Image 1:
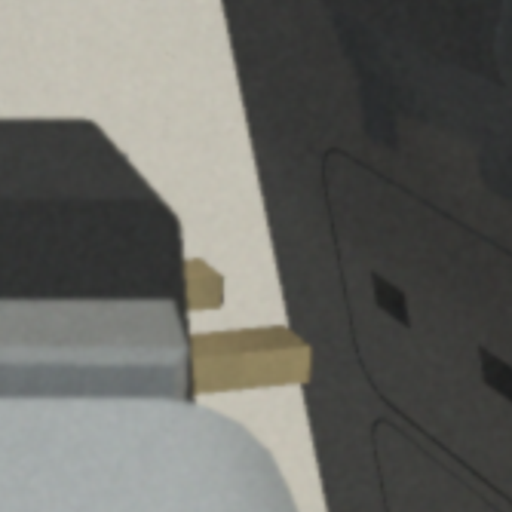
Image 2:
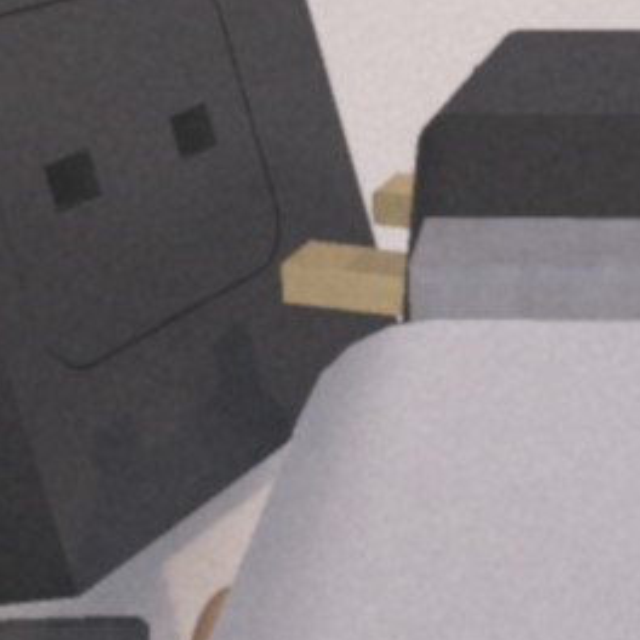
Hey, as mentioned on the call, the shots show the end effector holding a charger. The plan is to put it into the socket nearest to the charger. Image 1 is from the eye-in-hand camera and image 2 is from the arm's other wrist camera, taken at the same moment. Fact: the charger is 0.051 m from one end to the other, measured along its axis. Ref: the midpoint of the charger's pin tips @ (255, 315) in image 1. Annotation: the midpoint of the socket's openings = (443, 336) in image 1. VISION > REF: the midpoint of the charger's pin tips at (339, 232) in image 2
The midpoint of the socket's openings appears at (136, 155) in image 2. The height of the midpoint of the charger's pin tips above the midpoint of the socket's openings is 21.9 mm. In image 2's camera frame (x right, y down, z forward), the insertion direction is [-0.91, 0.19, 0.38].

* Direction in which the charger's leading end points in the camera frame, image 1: [0.97, -0.07, 0.25]
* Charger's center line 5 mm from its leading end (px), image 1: (212, 320)
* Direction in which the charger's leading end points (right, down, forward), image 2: [-0.96, -0.08, 0.26]
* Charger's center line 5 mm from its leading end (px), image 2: (384, 237)
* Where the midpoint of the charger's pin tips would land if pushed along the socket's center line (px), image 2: (170, 264)

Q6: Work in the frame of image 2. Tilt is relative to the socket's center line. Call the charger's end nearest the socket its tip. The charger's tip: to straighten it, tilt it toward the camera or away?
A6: Away, by 7°.

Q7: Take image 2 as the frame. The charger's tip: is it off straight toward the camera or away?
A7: Toward, by 7°.
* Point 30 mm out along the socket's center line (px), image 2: (372, 103)
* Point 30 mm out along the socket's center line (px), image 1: (211, 439)

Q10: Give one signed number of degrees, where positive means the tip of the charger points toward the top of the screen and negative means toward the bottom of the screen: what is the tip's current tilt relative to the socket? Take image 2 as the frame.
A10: 16

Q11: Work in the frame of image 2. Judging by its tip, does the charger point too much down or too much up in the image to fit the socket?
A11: up

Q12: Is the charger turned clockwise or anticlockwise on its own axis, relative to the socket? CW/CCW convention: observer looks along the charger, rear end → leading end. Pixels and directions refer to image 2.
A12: Anticlockwise
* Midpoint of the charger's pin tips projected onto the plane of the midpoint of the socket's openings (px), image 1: (426, 241)

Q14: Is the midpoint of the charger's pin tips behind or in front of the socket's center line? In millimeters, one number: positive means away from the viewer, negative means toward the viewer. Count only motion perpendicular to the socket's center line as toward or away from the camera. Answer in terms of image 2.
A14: 2.0

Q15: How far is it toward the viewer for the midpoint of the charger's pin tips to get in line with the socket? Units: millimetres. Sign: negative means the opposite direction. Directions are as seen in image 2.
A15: 2.0

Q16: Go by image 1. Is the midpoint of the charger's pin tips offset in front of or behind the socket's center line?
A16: In front

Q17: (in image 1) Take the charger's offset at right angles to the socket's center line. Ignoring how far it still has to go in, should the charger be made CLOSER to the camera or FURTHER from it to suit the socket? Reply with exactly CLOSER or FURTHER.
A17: FURTHER
